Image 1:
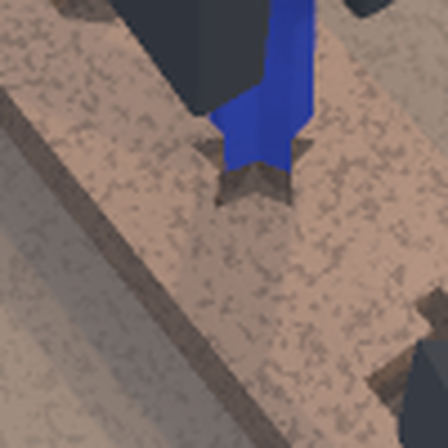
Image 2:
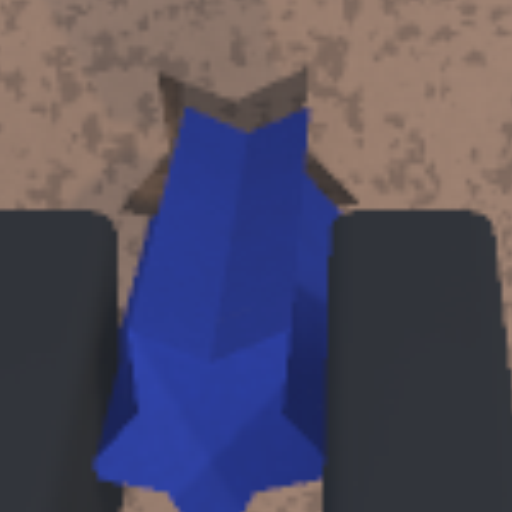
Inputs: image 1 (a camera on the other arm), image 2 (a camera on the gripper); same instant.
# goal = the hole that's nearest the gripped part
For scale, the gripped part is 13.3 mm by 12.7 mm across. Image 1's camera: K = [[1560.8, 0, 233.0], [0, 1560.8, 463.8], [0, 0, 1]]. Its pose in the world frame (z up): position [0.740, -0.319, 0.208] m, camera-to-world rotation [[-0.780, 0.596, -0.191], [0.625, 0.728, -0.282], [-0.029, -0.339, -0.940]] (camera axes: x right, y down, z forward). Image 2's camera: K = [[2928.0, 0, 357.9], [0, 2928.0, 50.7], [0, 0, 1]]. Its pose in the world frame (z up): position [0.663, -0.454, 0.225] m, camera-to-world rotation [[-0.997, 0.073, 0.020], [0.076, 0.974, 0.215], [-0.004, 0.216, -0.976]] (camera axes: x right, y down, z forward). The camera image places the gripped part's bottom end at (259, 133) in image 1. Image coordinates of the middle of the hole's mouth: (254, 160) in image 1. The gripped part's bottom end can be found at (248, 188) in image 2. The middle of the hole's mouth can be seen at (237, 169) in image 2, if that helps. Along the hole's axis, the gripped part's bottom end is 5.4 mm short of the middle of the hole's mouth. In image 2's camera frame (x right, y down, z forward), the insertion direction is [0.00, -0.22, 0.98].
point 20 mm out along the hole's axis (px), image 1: (251, 71)
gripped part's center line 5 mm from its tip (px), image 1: (259, 112)
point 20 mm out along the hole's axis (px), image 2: (222, 251)
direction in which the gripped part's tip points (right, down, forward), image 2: [0.00, -0.22, 0.98]
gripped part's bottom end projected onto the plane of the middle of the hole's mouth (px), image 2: (251, 168)
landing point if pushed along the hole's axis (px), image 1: (260, 156)
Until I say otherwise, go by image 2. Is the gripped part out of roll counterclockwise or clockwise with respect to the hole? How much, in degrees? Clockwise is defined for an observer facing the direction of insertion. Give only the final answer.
clockwise, 2 deg
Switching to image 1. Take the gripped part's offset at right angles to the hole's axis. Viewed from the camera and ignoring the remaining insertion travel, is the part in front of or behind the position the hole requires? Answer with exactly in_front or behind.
behind
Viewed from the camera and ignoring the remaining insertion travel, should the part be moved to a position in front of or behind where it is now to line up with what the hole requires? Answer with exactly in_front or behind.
in_front
